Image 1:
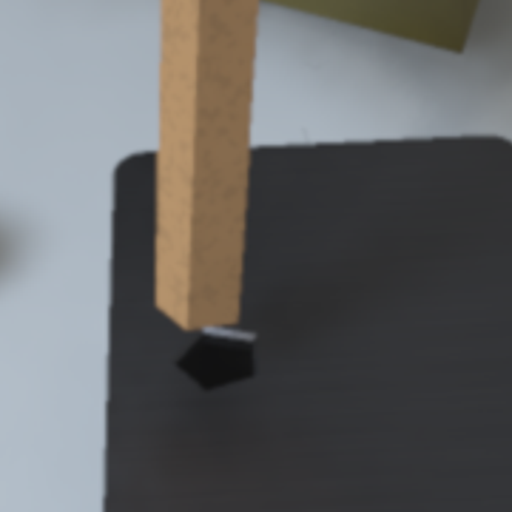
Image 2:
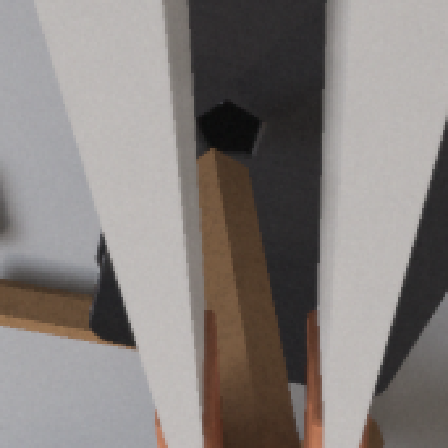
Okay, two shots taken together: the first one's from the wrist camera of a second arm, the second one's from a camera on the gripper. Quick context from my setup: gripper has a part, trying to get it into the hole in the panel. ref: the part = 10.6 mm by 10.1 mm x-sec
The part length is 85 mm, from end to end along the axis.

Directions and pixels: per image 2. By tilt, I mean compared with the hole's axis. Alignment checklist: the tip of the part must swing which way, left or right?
right
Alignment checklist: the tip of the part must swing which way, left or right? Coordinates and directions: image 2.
right
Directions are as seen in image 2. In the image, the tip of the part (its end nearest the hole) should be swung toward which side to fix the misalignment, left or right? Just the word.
right
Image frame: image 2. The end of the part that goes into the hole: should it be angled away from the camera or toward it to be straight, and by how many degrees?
Toward the camera, 8°
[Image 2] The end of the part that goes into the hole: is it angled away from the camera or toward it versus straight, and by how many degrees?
Away from the camera, 8°
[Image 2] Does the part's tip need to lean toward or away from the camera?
It needs to lean toward the camera.
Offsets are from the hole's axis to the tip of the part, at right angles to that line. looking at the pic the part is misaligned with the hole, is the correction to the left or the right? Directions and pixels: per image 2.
to the right
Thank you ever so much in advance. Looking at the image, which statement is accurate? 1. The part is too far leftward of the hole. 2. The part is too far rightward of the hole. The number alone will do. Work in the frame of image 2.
1
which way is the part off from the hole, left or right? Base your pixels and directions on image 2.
left
